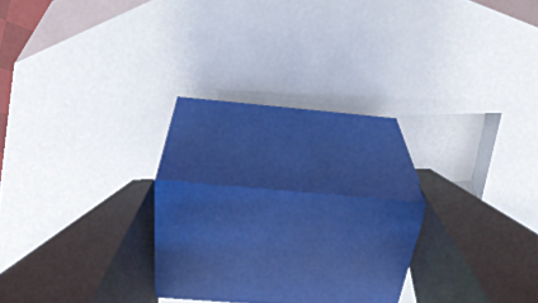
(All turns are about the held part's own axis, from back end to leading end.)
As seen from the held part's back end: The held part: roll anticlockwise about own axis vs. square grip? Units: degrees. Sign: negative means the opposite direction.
-8.4
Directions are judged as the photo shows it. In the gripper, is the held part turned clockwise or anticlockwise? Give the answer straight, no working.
clockwise
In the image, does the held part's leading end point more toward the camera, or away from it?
away
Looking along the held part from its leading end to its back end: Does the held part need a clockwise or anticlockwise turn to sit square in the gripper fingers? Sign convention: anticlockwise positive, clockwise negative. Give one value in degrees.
-8.4
